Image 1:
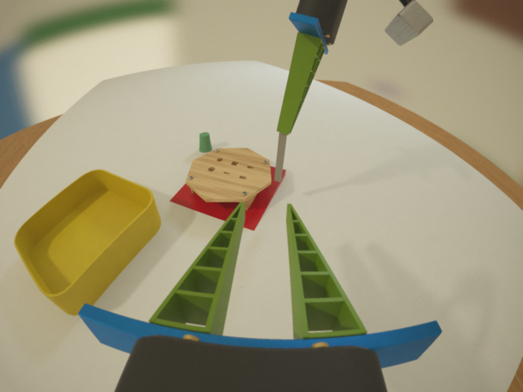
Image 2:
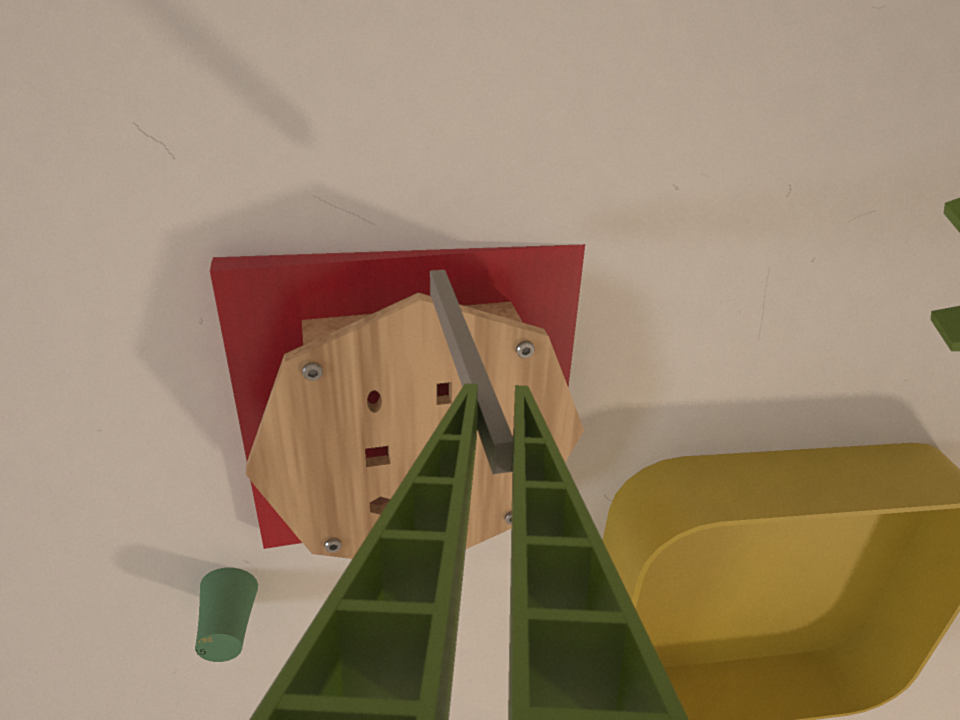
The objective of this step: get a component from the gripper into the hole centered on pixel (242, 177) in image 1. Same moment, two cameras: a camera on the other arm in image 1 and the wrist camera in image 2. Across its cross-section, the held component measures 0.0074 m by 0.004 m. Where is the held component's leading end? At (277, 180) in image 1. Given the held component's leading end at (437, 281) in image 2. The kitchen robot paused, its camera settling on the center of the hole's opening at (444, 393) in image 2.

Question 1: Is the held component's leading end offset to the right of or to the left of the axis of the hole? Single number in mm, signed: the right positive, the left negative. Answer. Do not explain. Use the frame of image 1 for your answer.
41.1
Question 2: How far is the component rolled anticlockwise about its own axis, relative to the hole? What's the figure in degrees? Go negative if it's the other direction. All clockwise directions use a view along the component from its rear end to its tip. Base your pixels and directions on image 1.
0
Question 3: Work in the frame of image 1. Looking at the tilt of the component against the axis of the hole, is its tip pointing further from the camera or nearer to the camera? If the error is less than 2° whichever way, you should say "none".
none
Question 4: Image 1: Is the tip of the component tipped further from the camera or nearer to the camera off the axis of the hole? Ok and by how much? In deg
1° nearer
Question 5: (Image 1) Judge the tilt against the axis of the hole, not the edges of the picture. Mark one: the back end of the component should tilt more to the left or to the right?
left
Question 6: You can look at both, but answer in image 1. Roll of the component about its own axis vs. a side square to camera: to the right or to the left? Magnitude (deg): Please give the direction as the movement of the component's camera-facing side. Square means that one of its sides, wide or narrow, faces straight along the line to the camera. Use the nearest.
Hard to tell from this view: probably between 33° left and 27° right. I'd look again from closer, or from another side.
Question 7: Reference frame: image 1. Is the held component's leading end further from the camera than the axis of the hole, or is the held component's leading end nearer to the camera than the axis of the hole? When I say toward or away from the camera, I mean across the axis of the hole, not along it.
Nearer
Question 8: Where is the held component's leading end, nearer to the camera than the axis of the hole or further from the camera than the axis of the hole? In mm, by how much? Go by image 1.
12.3 mm nearer
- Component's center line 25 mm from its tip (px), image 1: (279, 162)
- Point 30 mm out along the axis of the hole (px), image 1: (242, 156)
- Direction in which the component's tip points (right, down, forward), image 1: [-0.05, 0.73, 0.68]
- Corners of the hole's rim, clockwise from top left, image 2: (436, 383), (452, 381), (451, 403), (436, 405)
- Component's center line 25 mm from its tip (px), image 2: (453, 325)
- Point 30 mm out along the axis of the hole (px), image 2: (464, 454)
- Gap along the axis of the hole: 6.4 mm
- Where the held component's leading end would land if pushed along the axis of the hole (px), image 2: (433, 271)
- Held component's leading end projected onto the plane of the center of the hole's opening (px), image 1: (277, 184)
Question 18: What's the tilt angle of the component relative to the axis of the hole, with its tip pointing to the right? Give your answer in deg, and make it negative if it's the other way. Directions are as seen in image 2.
1
